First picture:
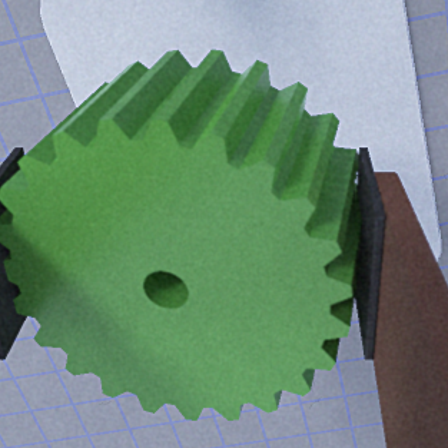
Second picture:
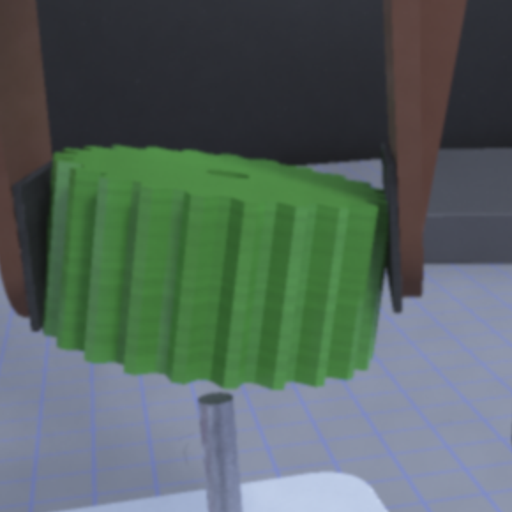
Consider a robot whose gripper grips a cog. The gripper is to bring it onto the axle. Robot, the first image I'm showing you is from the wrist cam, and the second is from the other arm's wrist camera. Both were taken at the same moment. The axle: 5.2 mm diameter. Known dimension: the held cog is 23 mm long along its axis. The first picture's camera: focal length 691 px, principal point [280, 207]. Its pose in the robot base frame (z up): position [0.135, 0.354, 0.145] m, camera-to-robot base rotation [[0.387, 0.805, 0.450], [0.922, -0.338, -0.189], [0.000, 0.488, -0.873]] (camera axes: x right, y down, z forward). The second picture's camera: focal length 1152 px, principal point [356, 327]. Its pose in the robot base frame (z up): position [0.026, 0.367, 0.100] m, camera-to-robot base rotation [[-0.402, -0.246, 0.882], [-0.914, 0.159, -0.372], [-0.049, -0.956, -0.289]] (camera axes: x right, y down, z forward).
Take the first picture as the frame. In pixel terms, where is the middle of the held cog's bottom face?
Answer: [215, 196]

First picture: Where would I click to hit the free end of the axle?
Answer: [224, 184]

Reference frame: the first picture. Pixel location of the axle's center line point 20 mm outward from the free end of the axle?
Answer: [214, 249]

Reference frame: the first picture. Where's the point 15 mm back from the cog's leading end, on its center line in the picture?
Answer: [185, 253]

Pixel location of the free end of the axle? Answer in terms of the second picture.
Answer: [215, 398]

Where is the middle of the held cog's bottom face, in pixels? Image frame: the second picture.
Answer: [210, 336]

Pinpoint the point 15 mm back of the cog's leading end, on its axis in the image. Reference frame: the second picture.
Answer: [221, 232]

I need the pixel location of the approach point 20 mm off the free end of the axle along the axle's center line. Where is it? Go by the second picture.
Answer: [203, 265]

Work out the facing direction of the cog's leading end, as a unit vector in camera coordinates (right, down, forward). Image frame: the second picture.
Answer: [-0.14, 0.96, 0.24]

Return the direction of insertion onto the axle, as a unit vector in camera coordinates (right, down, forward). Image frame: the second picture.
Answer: [0.05, 0.96, 0.29]

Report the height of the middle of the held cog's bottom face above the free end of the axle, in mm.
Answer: 10.4

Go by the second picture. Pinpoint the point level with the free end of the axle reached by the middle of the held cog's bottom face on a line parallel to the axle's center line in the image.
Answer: [216, 406]

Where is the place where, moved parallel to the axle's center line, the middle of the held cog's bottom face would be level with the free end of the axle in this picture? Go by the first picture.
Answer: [220, 166]

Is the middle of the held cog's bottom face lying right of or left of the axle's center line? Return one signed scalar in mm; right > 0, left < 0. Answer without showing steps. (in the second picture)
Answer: 0.0

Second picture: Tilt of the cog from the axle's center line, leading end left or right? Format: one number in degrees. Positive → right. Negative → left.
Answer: -11

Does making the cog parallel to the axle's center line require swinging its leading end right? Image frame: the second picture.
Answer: yes

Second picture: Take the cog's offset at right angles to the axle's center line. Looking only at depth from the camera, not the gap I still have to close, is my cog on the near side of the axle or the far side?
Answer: It's on the near side.

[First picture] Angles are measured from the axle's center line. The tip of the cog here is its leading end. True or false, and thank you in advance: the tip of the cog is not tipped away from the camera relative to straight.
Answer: True

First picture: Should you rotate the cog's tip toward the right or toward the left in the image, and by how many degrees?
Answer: Toward the left, 10°

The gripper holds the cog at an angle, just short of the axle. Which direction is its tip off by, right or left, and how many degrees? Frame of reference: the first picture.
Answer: Right, 10 degrees
